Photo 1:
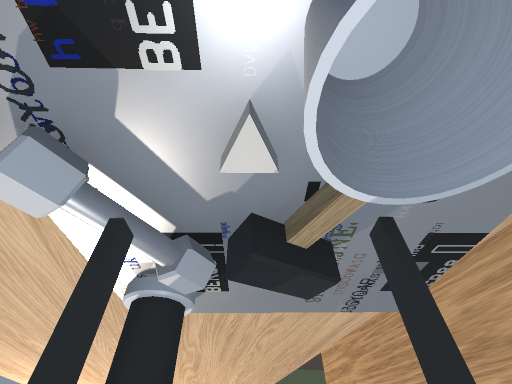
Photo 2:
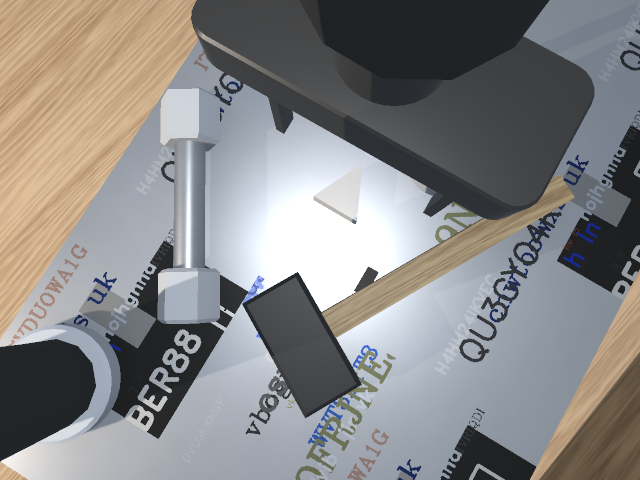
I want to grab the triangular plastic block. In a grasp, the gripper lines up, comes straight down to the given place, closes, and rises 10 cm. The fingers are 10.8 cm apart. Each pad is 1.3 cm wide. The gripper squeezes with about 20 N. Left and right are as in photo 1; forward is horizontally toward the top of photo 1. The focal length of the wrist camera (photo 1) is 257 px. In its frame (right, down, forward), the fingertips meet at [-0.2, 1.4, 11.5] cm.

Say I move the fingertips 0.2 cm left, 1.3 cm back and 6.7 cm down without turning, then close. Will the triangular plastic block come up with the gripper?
Yes

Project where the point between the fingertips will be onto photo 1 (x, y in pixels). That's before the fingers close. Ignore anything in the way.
[249, 156]

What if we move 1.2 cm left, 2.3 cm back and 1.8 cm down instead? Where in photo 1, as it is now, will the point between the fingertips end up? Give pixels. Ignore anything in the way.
[231, 223]

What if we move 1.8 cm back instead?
[252, 246]
